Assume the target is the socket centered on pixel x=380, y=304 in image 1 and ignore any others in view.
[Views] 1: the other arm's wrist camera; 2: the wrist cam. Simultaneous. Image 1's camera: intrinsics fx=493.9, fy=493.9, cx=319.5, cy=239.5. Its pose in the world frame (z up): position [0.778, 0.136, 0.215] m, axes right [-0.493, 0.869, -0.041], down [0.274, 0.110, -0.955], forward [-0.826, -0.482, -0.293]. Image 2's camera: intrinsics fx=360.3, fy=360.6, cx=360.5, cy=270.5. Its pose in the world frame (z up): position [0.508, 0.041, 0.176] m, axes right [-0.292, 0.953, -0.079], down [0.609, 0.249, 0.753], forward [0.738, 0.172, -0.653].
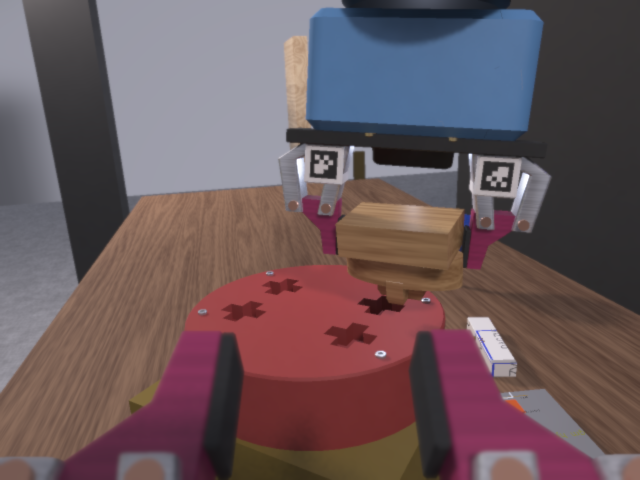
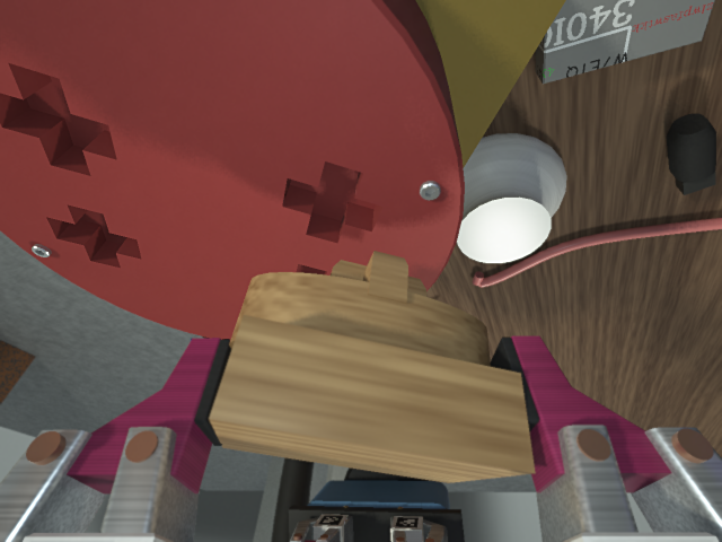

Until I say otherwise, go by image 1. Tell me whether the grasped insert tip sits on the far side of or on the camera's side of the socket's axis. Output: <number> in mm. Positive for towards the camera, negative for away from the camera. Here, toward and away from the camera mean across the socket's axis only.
12.3
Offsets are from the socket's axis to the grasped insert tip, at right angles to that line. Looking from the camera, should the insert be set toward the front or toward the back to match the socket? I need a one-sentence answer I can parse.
It should be set toward the back.
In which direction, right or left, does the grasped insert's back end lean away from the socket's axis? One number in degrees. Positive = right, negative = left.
-2.3
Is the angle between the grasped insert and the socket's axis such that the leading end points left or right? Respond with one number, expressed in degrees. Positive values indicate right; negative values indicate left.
2.3
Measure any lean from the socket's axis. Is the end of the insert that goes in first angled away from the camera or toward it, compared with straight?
away
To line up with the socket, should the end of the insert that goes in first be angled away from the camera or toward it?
toward
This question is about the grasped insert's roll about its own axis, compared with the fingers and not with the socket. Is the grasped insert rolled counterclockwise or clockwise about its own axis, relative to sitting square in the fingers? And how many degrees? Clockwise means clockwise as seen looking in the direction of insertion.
clockwise, 15.3°
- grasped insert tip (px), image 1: (403, 294)
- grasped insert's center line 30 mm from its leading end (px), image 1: (400, 235)
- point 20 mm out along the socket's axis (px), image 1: (380, 267)
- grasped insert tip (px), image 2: (376, 277)
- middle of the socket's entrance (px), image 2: (332, 206)
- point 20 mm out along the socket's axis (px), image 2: (319, 269)
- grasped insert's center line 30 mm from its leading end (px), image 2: (363, 405)
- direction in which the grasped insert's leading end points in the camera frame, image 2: [0.11, -0.82, 0.57]
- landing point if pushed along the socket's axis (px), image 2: (379, 243)
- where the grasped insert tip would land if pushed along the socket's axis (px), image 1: (402, 316)
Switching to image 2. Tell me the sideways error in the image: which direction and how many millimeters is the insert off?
Right, 12.8 mm
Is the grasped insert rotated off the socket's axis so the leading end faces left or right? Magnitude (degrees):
right, 1.2°
